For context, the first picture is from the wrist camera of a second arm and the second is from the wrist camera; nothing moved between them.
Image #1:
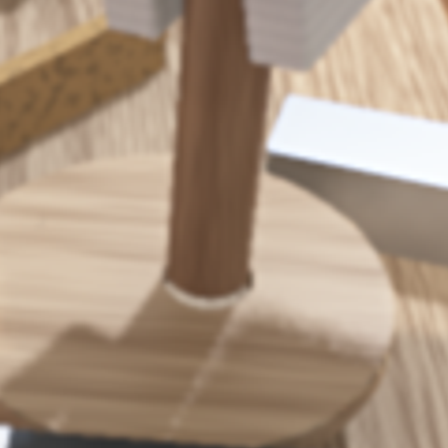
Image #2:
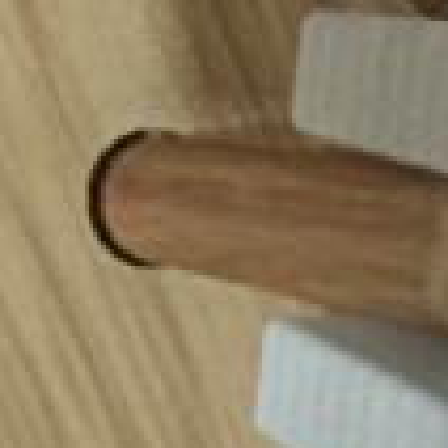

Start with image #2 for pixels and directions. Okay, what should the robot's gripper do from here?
It's lined up and straight, so push it straight in.
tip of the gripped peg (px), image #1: (207, 271)
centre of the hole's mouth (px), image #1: (208, 277)
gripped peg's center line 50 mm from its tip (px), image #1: (230, 16)
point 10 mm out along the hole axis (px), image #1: (212, 232)
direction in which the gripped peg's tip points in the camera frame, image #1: [-0.02, 0.72, 0.69]
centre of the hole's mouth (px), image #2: (152, 198)
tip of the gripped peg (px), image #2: (161, 199)
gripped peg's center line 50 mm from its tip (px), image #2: (404, 237)
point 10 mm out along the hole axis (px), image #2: (188, 204)
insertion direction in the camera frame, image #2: [-0.24, 0.06, 0.97]
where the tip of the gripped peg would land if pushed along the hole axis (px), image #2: (156, 198)
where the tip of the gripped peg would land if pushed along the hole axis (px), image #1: (206, 278)

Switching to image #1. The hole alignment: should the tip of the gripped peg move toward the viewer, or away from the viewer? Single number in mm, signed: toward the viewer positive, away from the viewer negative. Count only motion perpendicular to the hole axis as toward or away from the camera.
-0.5

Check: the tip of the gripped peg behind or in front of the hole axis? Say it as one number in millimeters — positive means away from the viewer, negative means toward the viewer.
-0.5
